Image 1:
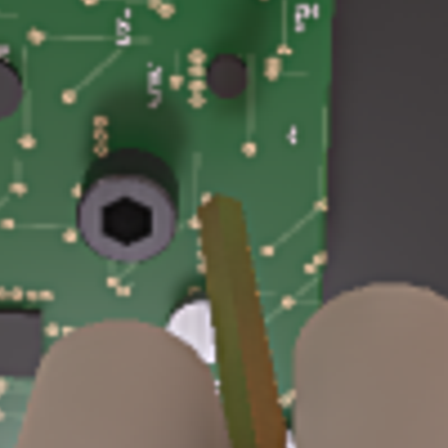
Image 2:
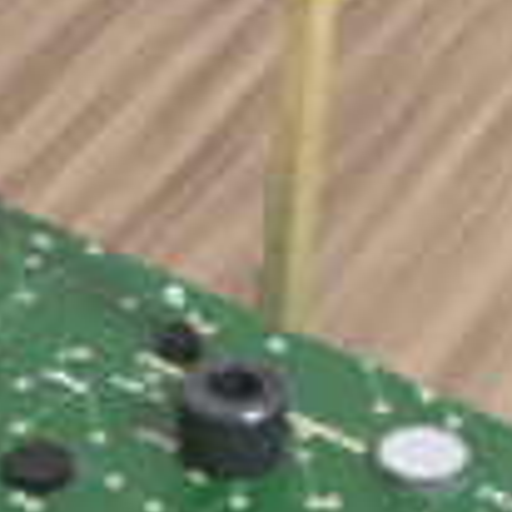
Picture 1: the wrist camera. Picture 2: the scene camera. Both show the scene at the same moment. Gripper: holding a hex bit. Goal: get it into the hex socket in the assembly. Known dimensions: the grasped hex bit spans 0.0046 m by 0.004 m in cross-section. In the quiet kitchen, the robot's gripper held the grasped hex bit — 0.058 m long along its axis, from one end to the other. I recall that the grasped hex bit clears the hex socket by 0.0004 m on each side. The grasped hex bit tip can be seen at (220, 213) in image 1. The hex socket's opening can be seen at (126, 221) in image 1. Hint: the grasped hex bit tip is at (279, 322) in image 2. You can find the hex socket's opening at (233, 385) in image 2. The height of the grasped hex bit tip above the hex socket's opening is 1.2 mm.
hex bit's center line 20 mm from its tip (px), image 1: (238, 325)
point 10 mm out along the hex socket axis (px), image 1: (119, 272)
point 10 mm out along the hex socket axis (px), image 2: (236, 282)
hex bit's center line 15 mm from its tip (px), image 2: (294, 165)
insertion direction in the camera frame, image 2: [-0.05, 0.81, 0.59]
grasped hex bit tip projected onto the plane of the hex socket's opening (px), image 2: (279, 334)
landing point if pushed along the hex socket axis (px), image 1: (220, 208)

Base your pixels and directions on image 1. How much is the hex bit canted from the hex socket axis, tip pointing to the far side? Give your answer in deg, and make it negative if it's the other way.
0

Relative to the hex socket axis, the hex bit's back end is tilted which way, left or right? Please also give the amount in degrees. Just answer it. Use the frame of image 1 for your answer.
4° right

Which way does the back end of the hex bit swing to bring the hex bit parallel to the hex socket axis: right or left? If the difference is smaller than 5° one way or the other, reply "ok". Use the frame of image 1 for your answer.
ok

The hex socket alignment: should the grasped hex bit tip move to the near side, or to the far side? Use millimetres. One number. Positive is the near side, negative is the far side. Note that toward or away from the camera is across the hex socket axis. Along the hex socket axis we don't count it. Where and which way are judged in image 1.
-2.1

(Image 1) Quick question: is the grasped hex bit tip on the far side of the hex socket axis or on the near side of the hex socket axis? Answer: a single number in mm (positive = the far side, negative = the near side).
-2.1

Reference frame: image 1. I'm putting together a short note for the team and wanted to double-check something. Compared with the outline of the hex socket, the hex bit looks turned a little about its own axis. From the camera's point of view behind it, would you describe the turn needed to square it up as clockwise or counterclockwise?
Clockwise

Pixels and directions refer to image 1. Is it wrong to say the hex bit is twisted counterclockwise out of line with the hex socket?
No
